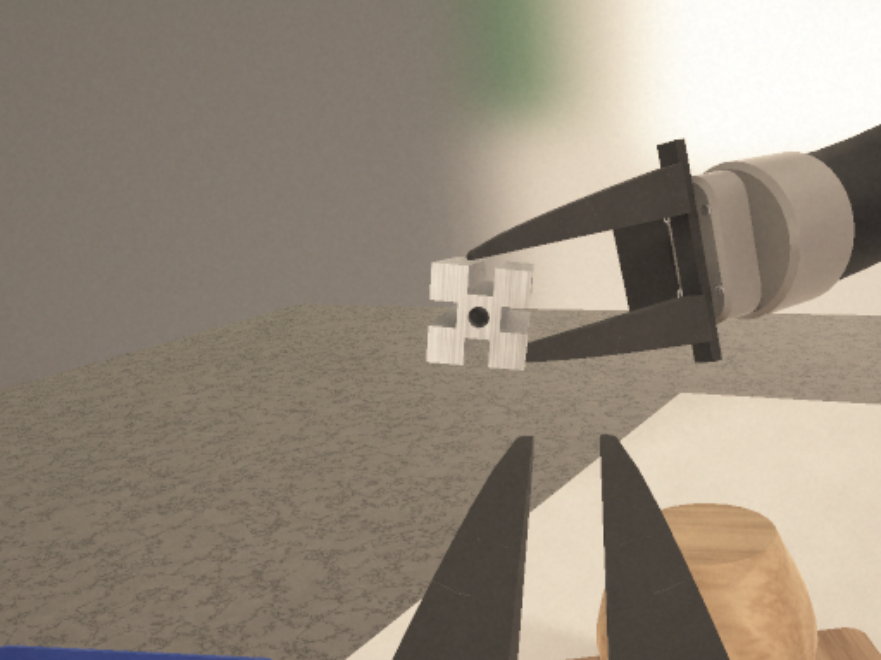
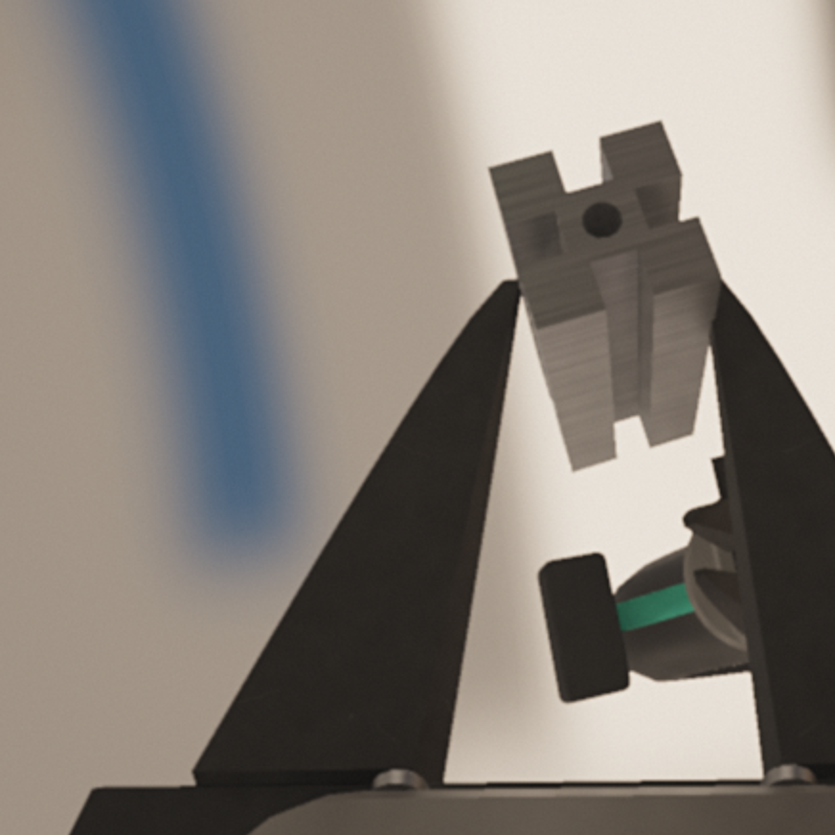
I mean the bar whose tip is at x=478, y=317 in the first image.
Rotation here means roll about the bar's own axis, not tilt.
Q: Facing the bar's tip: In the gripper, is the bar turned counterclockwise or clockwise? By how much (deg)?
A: 16.9° clockwise
